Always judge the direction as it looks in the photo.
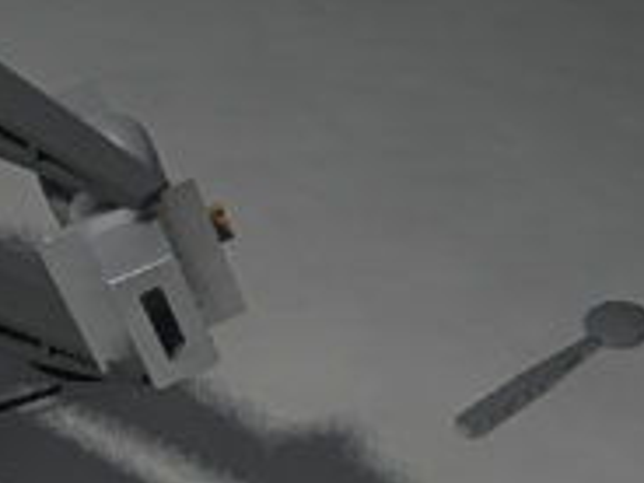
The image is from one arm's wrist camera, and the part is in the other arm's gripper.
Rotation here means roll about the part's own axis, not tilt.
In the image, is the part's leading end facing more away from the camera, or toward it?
Toward
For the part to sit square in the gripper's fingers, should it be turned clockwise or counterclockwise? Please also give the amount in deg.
21° clockwise
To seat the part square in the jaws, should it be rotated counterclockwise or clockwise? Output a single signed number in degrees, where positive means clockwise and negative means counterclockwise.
21
